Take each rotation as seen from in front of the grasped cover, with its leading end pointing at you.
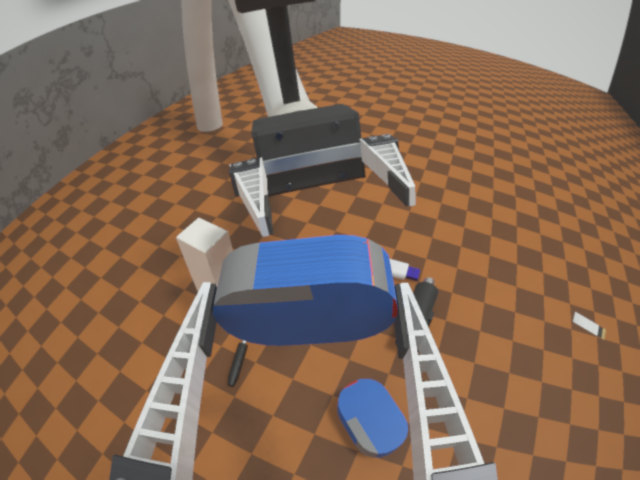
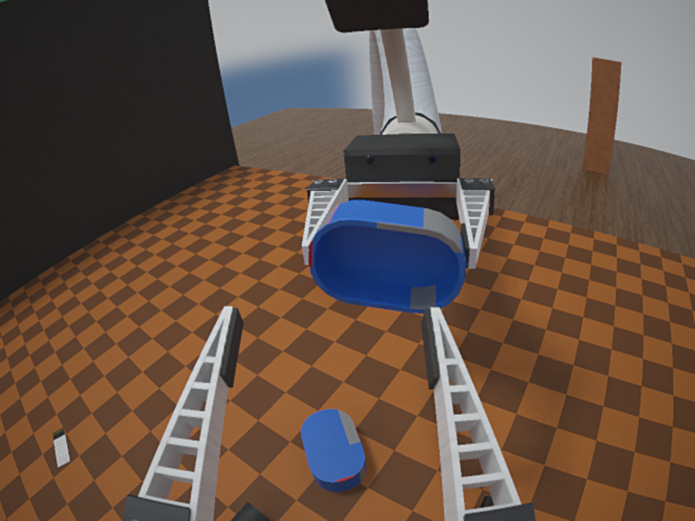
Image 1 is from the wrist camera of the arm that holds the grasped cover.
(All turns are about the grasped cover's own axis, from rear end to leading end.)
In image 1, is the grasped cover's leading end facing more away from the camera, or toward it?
away
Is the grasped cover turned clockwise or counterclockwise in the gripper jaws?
clockwise
